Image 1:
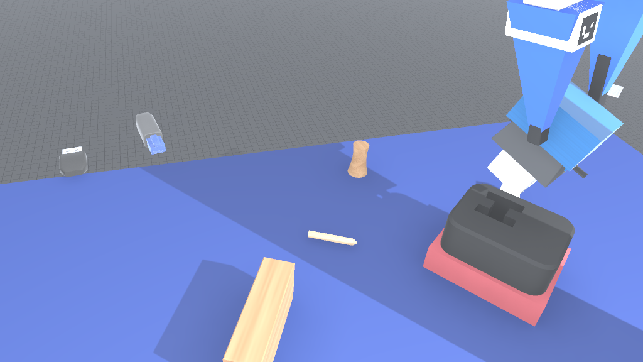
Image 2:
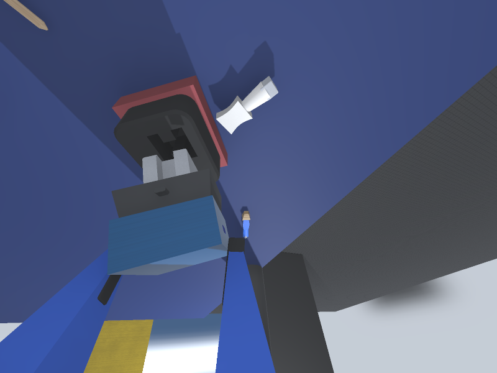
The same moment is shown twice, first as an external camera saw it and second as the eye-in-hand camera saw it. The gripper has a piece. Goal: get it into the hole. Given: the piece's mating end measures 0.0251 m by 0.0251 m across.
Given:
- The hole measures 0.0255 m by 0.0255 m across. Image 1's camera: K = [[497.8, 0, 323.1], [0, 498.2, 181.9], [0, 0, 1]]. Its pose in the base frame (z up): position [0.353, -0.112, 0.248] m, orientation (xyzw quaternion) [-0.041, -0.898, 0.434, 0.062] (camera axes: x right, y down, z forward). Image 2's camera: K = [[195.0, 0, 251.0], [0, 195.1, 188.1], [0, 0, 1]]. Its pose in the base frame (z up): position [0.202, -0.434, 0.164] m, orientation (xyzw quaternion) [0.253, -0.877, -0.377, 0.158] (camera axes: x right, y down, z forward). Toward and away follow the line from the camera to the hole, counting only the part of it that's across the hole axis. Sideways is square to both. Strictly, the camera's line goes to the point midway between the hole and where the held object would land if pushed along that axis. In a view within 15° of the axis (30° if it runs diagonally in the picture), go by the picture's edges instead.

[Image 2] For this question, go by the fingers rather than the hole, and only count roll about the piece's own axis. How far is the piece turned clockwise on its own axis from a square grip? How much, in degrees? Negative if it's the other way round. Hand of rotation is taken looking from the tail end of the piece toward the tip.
-4

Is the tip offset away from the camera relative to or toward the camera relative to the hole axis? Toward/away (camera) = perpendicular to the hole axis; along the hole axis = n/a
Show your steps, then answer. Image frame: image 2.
Image 2: tip at (172, 163), hole at (173, 147)
Image 1: tip at (509, 176), hole at (499, 208)
Let g be the gap along the axis, d the offset away from image 2's camera, and s the offset to the right in image 2
s ≈ 2.3 mm
In image 2 it looks 10.2 mm out along the axis: 0.62 g + 0.78 d - 0.01 s = 10.2
In image 1 it looks 20.9 mm out along the axis: 0.81 g - 0.44 d + 0.4 s = 20.9
Solving: g = 22.2 mm, d = -4.5 mm
Answer: toward

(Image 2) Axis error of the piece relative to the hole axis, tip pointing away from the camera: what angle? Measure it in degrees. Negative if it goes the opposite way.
-11

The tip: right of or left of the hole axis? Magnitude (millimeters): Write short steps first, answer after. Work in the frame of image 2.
Tip at (172, 163), hole at (173, 147)
Gap along the axis ≈ 22.3 mm
Pushed straight in, it lands at (178, 143)
Its miss has a component of 3.5 px right
Scale that way ≈ 1.52 px/mm
Offset = 3.5 / 1.52 = 2.3 mm
Answer: right, 2.3 mm

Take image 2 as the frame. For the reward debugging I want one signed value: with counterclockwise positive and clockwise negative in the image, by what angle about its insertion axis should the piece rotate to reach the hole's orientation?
9°

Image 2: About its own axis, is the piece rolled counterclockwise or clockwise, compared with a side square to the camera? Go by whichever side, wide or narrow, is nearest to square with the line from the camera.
counterclockwise

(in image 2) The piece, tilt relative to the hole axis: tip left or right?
left
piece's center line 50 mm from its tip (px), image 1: (566, 118)
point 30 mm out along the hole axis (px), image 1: (514, 171)
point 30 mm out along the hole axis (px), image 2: (164, 176)
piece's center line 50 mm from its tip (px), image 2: (181, 241)
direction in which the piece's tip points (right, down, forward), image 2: [-0.26, -0.88, 0.39]
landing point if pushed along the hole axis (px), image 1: (499, 203)
